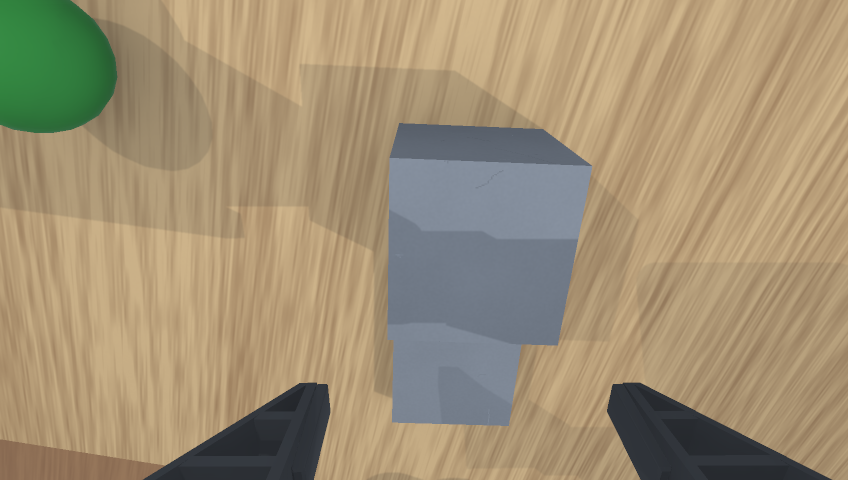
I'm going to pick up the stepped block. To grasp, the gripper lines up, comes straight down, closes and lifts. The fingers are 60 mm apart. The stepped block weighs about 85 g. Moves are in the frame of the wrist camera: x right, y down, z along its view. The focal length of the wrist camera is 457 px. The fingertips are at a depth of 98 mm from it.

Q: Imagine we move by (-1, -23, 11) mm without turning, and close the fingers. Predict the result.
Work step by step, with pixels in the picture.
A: Open fingertips: (337, 285) and (587, 285)
Their height above the table: 33 mm
Way in: clear.
The fingers overlap it by 7 mm from their tips.
Width at the pads: 39 mm
Once gripped, the pads press on it head-on.
Weight: about 85 g
Center of mass: (466, 263), 2 mm horizontally from the middle of where it's gripped
The pads can hold that.
Answer: It's held firmly, and lifts cleanly.

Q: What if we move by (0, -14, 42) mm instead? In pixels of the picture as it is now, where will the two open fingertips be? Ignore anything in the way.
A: (357, 305) and (553, 305)

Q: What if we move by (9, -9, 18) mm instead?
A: (378, 339) and (614, 339)

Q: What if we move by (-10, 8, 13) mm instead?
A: (300, 409) and (546, 409)

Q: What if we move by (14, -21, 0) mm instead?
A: (392, 297) and (671, 296)

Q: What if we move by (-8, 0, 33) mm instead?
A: (326, 357) and (535, 356)

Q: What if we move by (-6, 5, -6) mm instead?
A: (292, 431) and (590, 431)
